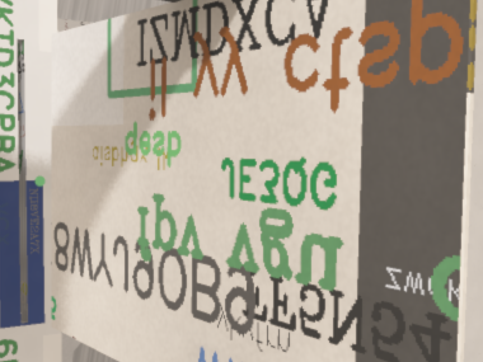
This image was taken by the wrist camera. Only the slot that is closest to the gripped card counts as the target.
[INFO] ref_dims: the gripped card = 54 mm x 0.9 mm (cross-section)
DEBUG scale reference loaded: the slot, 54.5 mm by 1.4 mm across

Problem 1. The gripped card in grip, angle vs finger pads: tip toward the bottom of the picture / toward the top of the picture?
up
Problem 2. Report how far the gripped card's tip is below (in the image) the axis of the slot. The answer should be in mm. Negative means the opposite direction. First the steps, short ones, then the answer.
Tip at (53, 182), slot at (22, 181)
Gap along the axis ≈ 8.4 mm
Pushed straight in, it lands at (35, 182)
Its miss has a component of 2.0 px toward the bottom of the picture
Scale that way ≈ 5.18 px/mm
Offset = 2.0 / 5.18 = 0.4 mm
Answer: 0.4
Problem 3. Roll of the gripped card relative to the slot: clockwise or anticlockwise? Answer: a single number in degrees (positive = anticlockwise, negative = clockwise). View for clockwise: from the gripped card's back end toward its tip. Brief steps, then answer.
Across its tip, its midline runs from (53, 318) to (53, 42)
Matched to the slot, that would run from (51, 319) to (55, 42)
So it's rolled about 1° anticlockwise
Answer: 1
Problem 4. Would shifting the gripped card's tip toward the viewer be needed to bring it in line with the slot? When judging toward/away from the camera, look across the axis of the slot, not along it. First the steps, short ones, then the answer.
Tip at (53, 182), slot at (22, 181)
Gap along the axis ≈ 8.4 mm
Pushed straight in, it lands at (35, 182)
Its miss has a component of 12.7 px away from the viewer
Scale that way ≈ 4.89 px/mm
Offset = 12.7 / 4.89 = 2.6 mm
Answer: yes
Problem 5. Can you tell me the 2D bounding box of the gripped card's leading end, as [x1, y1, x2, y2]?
[50, 41, 55, 319]
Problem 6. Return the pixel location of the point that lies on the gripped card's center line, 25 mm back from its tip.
(121, 190)
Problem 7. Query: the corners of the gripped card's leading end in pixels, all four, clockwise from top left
(51, 41), (55, 42), (55, 318), (50, 319)
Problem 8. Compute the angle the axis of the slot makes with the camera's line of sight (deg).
22
